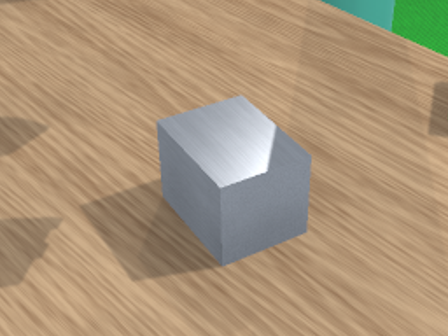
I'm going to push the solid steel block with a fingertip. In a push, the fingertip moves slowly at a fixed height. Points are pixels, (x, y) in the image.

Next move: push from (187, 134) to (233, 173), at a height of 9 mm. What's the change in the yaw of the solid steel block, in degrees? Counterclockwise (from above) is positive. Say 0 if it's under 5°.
-14
